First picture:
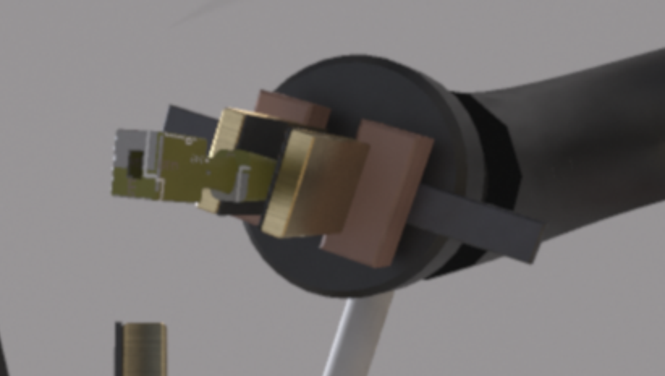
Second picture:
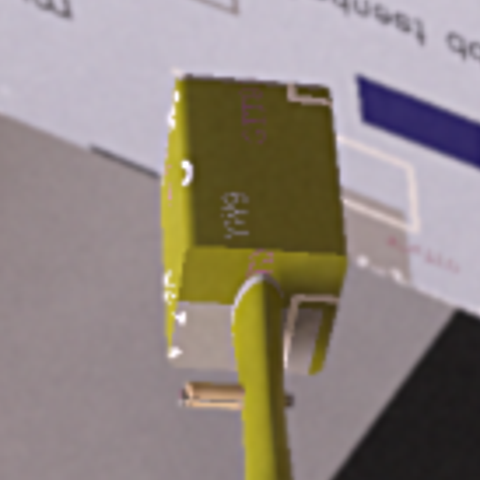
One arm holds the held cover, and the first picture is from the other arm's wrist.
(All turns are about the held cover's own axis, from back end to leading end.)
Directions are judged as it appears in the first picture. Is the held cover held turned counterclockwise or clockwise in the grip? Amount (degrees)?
13° counterclockwise

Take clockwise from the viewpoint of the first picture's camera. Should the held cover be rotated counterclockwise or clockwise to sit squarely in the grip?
Clockwise

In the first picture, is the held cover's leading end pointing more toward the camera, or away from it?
Toward
